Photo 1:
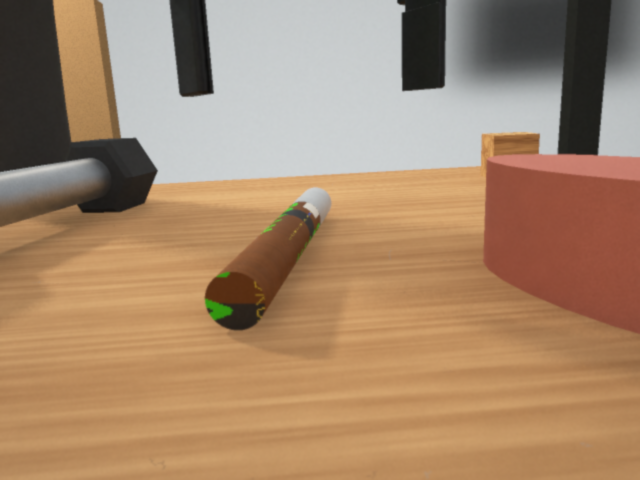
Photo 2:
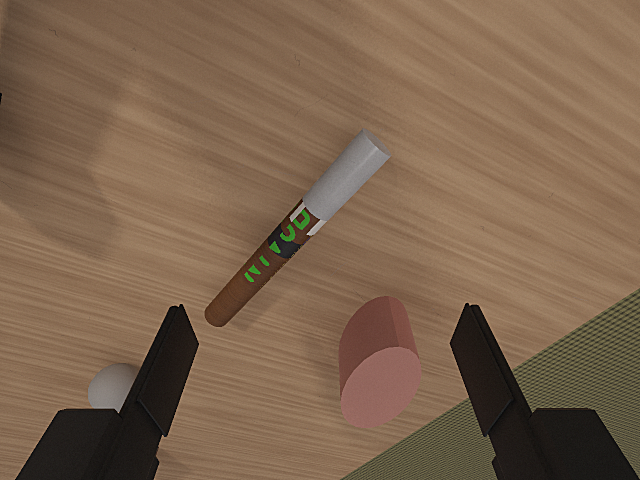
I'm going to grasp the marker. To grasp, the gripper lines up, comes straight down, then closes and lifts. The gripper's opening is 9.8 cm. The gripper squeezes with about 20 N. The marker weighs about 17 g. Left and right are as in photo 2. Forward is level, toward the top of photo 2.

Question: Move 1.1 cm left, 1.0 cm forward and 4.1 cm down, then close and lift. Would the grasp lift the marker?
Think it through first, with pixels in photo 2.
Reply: Open fingertips: (189, 237) and (407, 235)
Their height above the table: 2.1 cm
Way in: clear.
Between the pads: nothing. They close 0.4 cm short of it.
Answer: No.
